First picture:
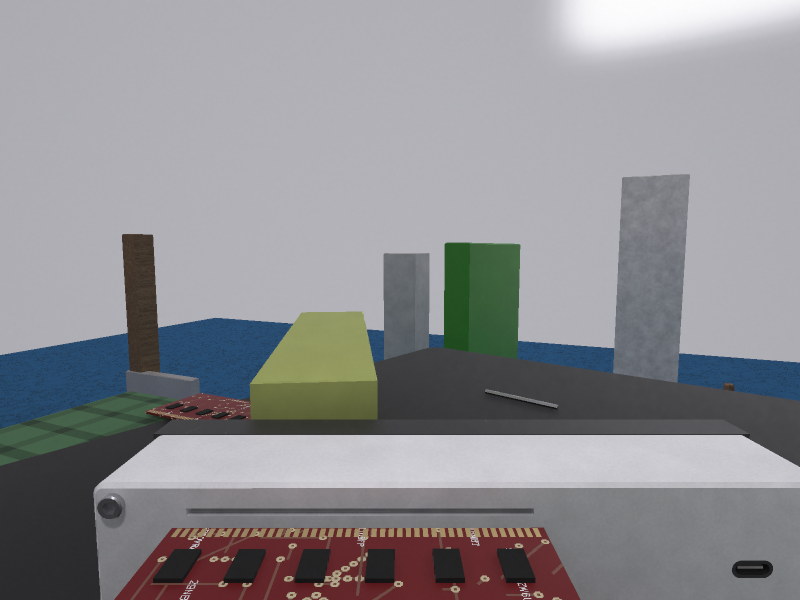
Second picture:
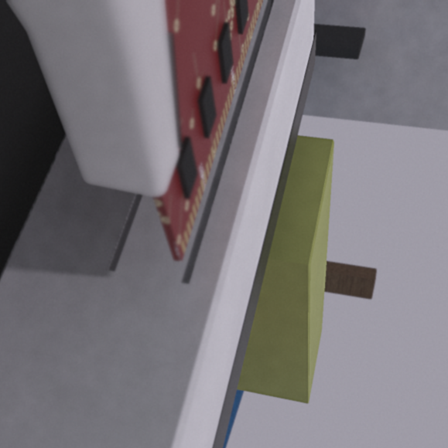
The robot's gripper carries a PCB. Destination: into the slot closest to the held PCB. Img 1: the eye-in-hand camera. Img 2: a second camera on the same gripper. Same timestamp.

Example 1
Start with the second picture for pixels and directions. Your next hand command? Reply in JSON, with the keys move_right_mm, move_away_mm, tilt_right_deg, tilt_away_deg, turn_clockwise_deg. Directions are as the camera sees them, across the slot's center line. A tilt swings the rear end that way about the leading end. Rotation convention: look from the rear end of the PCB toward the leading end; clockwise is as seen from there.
{"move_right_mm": 0.0, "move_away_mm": 0.1, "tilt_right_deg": 0, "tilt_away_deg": 0, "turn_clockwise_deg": 0}
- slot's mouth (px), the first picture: (360, 512)
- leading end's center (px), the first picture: (358, 530)
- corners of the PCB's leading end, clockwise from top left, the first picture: (181, 527), (534, 527), (534, 533), (181, 533)
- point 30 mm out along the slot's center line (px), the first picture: (348, 593)
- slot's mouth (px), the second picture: (235, 115)
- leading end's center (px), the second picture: (232, 88)
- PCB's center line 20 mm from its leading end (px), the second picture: (223, 9)
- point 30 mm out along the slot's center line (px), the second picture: (222, 1)
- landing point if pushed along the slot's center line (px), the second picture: (235, 115)
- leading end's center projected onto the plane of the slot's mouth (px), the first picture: (360, 511)
